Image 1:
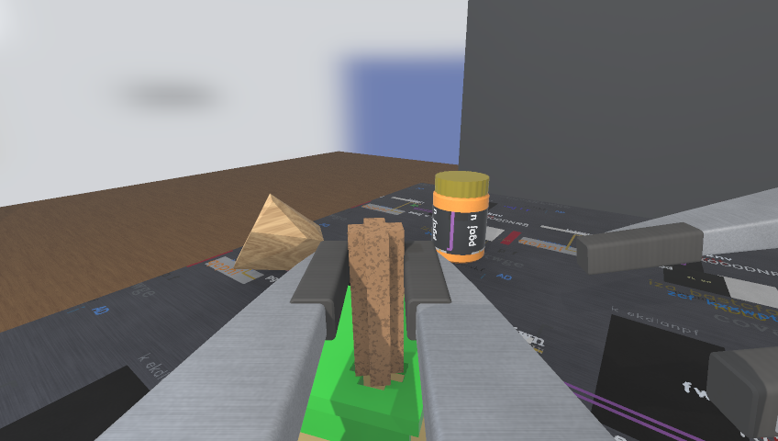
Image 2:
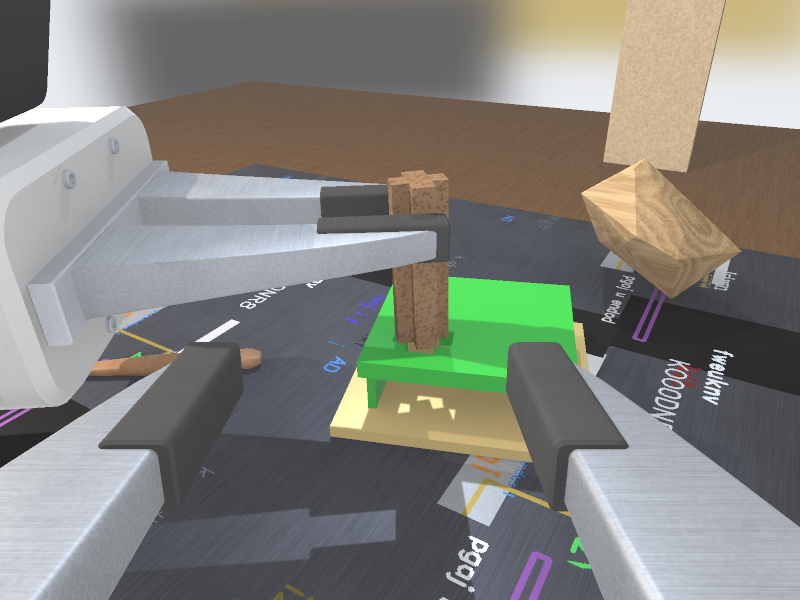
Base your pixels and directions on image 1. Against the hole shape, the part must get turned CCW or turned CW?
CW

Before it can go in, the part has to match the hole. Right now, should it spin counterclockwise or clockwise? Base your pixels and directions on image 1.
clockwise

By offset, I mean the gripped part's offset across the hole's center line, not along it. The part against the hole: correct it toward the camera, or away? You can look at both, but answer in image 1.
away

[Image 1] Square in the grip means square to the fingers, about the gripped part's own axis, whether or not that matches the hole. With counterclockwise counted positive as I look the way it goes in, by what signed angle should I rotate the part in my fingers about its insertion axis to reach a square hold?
-6°

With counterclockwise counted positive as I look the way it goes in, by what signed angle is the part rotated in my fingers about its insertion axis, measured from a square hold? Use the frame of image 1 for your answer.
6°
